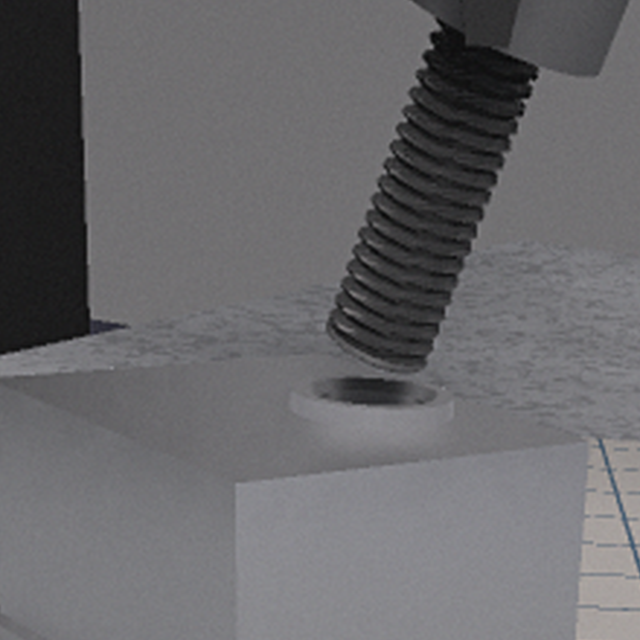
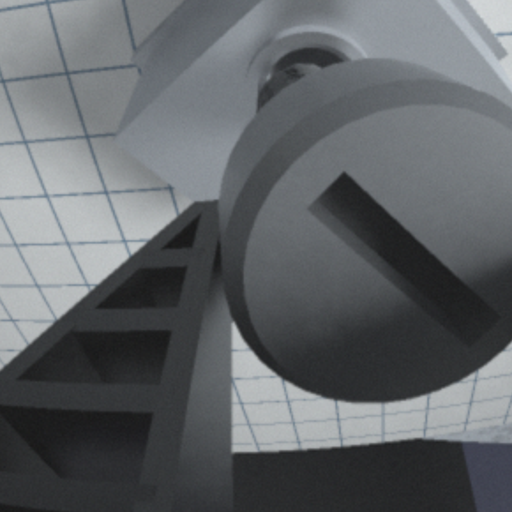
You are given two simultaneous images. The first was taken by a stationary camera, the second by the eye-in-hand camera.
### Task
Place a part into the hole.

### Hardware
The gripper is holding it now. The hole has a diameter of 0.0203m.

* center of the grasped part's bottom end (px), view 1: (374, 348)
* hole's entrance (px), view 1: (372, 391)
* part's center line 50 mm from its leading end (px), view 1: (474, 83)
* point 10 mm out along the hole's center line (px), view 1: (373, 335)
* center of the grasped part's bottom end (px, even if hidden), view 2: (300, 107)
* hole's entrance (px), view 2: (310, 90)
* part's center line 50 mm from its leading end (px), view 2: (352, 182)
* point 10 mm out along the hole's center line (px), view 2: (311, 114)
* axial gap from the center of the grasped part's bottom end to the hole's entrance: 0.73 cm
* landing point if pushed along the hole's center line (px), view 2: (299, 90)
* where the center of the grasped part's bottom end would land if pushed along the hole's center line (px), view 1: (373, 388)
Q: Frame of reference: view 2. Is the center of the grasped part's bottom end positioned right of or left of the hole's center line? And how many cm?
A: left, 0.24 cm
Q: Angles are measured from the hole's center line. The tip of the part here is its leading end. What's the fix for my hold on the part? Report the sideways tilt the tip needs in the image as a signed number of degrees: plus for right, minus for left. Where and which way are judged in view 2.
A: 8.3°
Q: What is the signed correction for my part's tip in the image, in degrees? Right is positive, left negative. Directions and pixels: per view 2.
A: 8.3°
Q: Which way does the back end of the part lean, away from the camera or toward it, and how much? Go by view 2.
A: Toward the camera, 19.0 degrees.
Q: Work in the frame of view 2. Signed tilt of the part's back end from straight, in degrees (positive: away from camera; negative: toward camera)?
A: -19.0°
